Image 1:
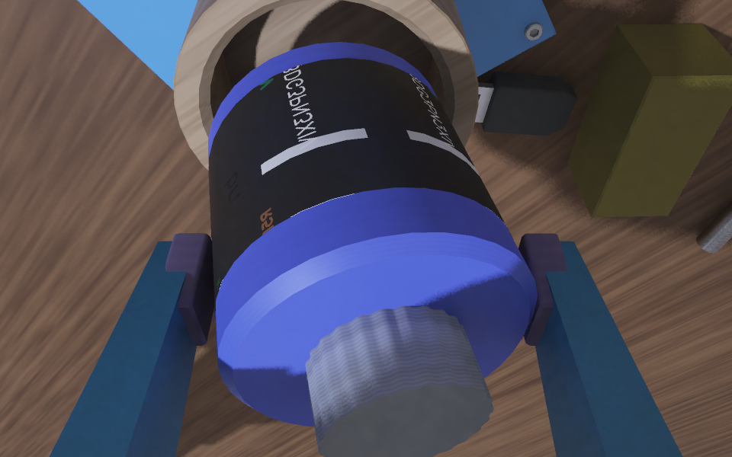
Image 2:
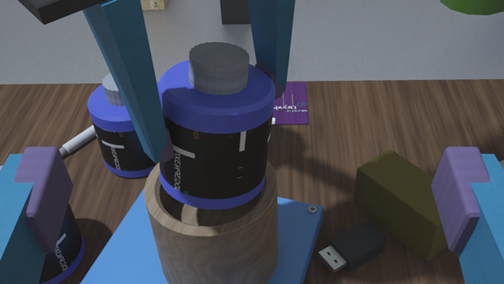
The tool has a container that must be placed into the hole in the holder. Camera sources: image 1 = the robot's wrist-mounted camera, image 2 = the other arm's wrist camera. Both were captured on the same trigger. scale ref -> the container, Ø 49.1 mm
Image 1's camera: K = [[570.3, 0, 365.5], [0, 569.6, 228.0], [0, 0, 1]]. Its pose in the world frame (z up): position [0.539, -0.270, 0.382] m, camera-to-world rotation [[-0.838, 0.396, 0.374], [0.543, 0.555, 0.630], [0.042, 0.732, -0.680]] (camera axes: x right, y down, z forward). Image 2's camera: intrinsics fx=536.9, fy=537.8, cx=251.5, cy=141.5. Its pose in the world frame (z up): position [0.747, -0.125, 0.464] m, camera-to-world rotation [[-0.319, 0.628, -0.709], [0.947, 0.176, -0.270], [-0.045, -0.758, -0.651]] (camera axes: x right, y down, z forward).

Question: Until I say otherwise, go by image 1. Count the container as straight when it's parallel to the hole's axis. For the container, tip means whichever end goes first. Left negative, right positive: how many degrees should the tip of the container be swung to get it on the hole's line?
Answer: 10°

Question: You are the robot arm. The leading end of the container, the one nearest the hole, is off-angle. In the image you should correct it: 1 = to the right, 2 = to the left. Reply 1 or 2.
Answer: 1

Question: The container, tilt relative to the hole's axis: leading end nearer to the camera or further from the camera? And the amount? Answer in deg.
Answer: 1° further

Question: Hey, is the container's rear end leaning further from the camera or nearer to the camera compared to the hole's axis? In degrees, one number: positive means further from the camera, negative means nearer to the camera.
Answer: -1

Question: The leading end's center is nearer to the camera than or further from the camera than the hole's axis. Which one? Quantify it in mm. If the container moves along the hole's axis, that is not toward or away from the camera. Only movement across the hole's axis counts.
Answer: 2.9 mm further

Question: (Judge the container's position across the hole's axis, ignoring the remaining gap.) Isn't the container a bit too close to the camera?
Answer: No
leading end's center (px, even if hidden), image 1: [328, 145]
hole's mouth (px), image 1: [328, 117]
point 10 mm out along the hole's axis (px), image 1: [328, 146]
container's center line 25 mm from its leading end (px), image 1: [351, 229]
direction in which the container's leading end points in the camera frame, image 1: [-0.21, -0.71, 0.67]
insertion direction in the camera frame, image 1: [-0.04, -0.73, 0.68]
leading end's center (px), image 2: [212, 177]
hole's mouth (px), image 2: [210, 183]
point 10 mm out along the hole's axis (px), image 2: [208, 168]
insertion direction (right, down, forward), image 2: [0.05, 0.76, 0.65]
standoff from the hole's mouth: 6.1 mm
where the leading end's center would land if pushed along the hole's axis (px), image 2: [213, 186]
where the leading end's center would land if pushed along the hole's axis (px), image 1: [328, 127]

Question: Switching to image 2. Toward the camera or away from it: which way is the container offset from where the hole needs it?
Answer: Toward
